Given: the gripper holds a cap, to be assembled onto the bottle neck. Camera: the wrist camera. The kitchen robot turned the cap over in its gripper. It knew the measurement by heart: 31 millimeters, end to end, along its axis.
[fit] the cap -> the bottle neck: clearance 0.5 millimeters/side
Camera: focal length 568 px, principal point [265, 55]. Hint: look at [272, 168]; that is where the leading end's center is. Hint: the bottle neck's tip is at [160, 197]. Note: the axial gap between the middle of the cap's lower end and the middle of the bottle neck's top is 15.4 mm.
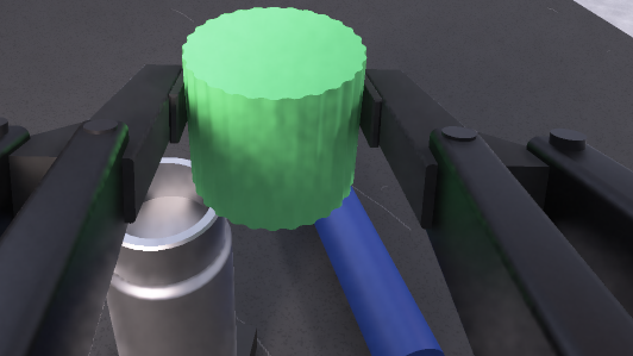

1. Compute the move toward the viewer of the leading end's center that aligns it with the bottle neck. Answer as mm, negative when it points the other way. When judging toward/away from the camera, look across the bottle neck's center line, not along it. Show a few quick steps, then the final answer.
Leading end at [272, 168], bottle neck at [160, 197]
Gap along the axis ≈ 15.4 mm
Pushed straight on, it lands at [272, 218]
Its miss has a component of 29.9 px toward the viewer
Scale that way ≈ 3.06 px/mm
Offset = 29.9 / 3.06 = 9.8 mm
=> -9.8
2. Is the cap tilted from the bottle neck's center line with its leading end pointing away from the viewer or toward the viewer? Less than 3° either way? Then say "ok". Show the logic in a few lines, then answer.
If it were straight, the cap would be seen about 48° from end-on
It's seen about 48° from end-on
Its tail end leans 48 - 48 = 0°
=> ok
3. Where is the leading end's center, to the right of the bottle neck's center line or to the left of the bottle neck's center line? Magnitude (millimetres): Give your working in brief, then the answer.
Leading end at [272, 168], bottle neck at [160, 197]
Gap along the axis ≈ 15.4 mm
Pushed straight on, it lands at [272, 218]
Its miss has a component of 110.5 px to the right
Scale that way ≈ 4.17 px/mm
Offset = 110.5 / 4.17 = 26.5 mm
=> 26.5 mm right
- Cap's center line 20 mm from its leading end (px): [273, 94]
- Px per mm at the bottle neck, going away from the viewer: 2.9
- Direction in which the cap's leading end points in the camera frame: [0.00, 0.86, 0.51]
